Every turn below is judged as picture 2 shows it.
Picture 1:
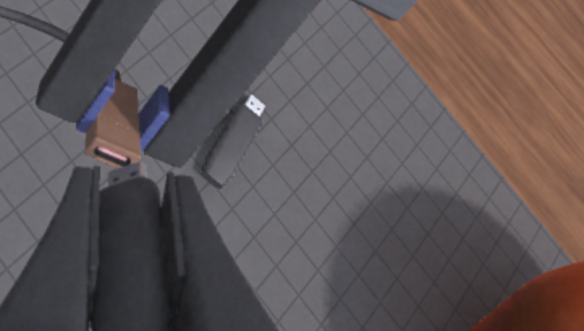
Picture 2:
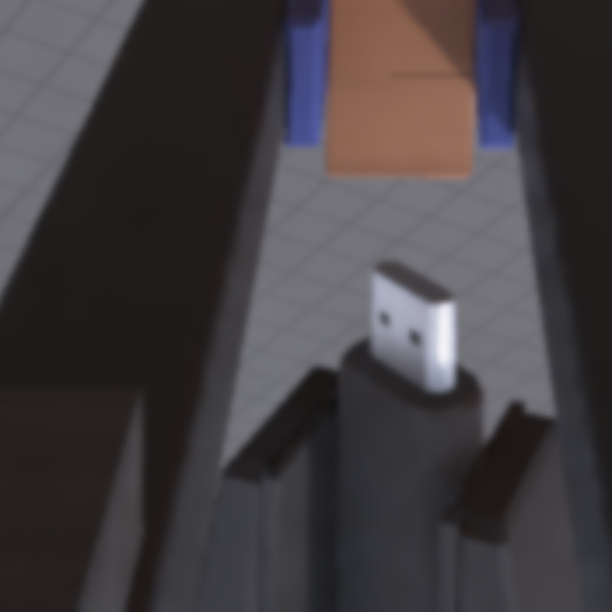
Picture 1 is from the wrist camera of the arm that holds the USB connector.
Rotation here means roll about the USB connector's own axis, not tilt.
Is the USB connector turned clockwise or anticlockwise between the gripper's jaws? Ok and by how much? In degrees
28° clockwise

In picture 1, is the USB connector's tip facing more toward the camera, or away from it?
Away
